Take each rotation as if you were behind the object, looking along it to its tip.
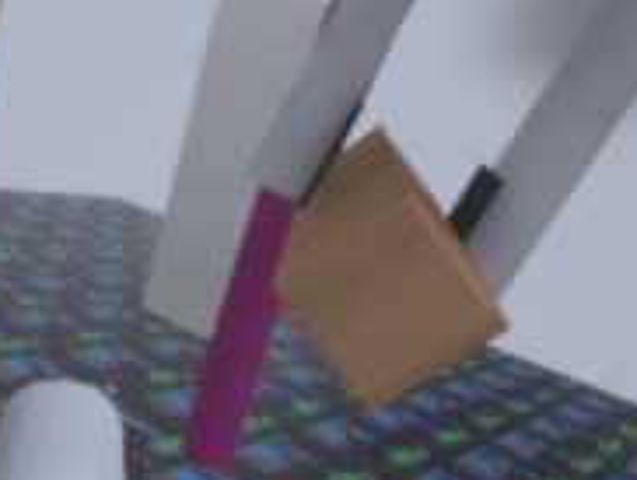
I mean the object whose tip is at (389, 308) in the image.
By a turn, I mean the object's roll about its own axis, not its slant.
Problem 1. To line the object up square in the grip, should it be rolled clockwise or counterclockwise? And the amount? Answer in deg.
24.4° clockwise
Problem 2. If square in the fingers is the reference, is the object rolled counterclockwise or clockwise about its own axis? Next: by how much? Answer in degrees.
24.4° counterclockwise
